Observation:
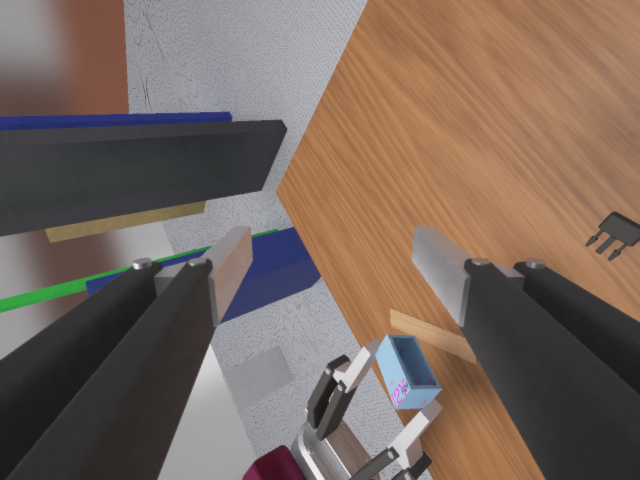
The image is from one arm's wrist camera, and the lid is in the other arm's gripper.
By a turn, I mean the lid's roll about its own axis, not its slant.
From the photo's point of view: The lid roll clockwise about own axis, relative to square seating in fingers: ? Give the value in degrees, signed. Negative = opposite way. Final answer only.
28
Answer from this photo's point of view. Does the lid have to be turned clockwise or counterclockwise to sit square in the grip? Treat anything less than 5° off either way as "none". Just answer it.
counterclockwise
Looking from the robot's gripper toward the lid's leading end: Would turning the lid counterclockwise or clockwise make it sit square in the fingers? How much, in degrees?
clockwise, 28°
